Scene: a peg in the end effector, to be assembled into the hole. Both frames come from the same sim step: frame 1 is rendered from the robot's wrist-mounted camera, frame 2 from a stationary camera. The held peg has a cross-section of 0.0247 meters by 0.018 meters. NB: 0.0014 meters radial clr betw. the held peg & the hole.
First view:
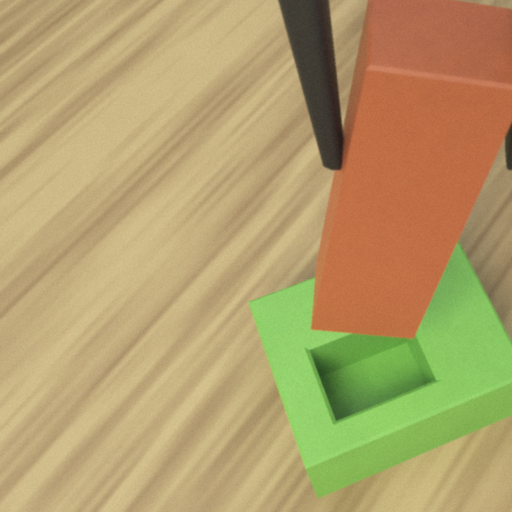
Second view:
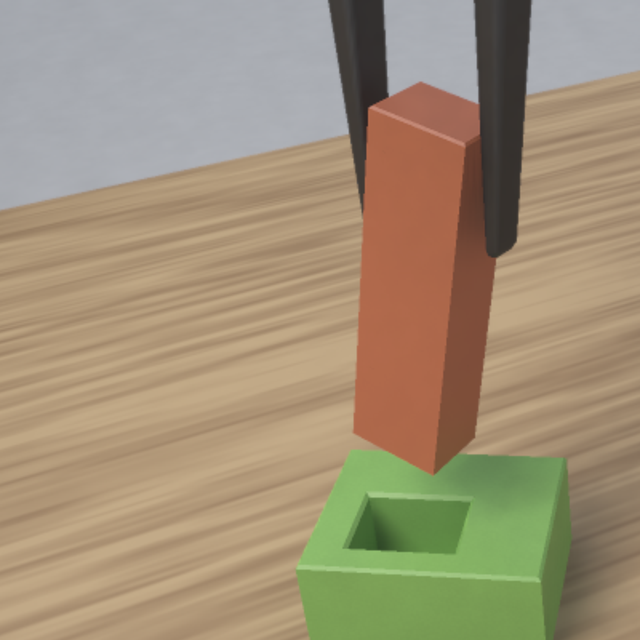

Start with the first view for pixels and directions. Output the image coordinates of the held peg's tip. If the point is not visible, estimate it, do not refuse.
(363, 301)
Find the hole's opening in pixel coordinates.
(371, 363)
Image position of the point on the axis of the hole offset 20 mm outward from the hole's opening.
(367, 330)
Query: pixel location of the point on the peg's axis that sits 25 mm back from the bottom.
(380, 249)
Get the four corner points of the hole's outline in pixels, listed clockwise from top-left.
(308, 348), (405, 311), (436, 378), (335, 419)
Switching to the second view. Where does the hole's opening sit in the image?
(410, 521)
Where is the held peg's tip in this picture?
(414, 437)
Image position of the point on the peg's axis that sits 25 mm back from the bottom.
(420, 358)
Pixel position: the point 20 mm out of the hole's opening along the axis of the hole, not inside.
(401, 458)
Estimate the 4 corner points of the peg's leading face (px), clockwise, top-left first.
(356, 434), (397, 401), (471, 439), (432, 475)
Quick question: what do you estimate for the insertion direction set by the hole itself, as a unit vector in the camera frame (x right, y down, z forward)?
[0.06, 0.87, 0.48]
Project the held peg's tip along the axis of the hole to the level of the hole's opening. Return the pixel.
(423, 505)
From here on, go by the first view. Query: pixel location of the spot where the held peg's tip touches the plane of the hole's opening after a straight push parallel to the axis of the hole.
(368, 338)
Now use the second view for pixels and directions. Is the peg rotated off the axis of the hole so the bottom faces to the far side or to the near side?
Far side
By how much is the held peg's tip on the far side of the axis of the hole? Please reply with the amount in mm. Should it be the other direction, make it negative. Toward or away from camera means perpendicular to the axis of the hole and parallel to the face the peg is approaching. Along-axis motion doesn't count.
6.1
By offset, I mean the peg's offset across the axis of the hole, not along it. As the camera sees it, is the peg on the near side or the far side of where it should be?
the far side
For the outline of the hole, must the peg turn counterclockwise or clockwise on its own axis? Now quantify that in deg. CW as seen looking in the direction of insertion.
23° counterclockwise
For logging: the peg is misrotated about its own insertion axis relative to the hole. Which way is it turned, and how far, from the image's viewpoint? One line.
clockwise 23 degrees
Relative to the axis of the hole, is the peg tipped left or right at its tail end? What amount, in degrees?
9° right
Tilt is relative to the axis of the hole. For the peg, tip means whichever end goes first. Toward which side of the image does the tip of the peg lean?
Left
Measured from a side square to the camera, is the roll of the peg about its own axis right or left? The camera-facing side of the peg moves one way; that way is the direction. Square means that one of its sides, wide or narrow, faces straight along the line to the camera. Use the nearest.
Left
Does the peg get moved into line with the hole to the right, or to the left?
left
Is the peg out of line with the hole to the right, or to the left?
right
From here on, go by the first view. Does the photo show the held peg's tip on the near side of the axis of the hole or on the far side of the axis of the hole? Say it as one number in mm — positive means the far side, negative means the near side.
7.2
